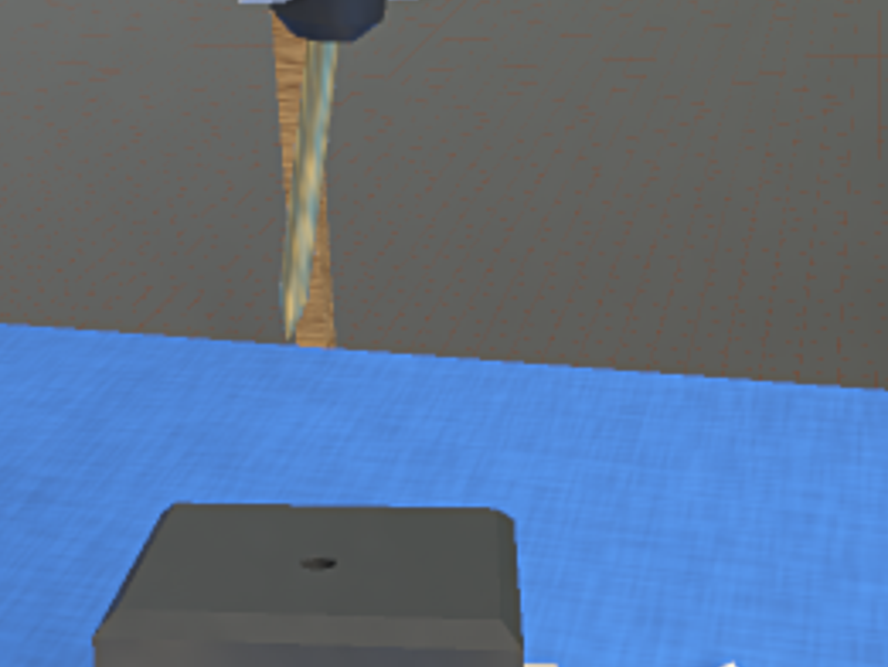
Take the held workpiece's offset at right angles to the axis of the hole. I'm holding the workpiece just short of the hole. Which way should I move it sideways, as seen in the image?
Right.

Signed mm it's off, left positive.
2.4 mm

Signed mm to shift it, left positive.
-2.4 mm

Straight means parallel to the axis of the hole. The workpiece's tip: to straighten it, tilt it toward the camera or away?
Toward, by 11°.

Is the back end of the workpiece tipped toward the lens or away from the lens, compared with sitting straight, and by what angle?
Toward the lens, 11°

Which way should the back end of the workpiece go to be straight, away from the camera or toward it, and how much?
Away from the camera, 11 degrees.

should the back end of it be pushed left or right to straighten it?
left
